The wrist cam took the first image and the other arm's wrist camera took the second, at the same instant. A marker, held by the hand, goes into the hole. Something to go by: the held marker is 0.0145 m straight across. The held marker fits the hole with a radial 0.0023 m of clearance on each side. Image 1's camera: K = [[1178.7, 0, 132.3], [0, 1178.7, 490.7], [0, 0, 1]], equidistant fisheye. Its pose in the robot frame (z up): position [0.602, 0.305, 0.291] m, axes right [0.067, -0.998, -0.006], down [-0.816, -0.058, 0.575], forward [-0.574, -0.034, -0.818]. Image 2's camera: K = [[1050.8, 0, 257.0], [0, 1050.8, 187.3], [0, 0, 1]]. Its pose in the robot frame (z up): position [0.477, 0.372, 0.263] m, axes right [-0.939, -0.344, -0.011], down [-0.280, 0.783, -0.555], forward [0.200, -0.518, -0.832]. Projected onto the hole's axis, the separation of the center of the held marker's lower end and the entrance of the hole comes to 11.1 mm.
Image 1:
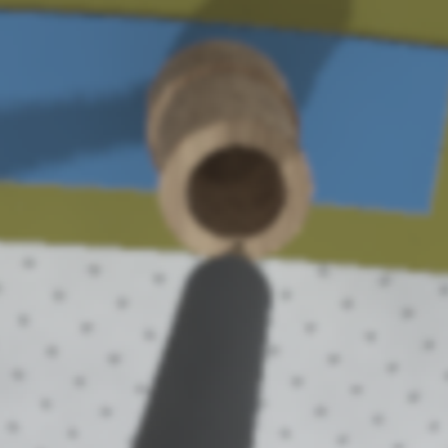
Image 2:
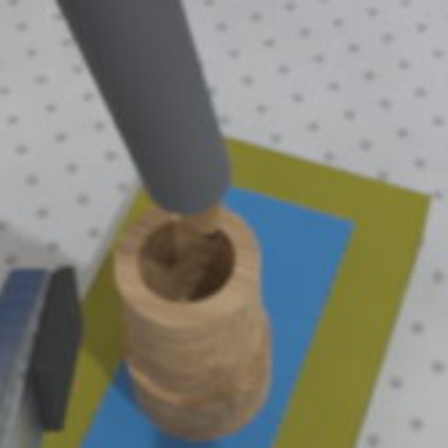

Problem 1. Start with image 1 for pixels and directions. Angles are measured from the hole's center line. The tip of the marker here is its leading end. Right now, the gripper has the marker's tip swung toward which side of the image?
Right
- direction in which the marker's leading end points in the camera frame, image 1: [0.15, -0.51, 0.85]
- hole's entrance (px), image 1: (236, 193)
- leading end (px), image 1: (239, 245)
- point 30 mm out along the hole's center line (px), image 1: (249, 258)
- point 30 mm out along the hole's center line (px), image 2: (174, 171)
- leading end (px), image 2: (212, 237)
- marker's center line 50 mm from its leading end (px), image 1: (213, 361)
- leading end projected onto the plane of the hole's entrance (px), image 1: (234, 222)
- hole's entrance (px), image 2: (186, 259)
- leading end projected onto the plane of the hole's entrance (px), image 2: (215, 267)
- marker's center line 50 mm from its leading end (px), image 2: (157, 95)
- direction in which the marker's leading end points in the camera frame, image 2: [0.12, 0.44, 0.89]
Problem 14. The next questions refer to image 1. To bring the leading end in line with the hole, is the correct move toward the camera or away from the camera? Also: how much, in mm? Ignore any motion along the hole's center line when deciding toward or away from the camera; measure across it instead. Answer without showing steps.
toward, 6 mm
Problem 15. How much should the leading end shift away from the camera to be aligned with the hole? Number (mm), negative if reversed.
-6
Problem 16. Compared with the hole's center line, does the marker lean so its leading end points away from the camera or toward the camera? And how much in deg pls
away, 6°
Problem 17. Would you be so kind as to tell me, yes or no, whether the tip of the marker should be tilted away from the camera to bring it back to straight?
No
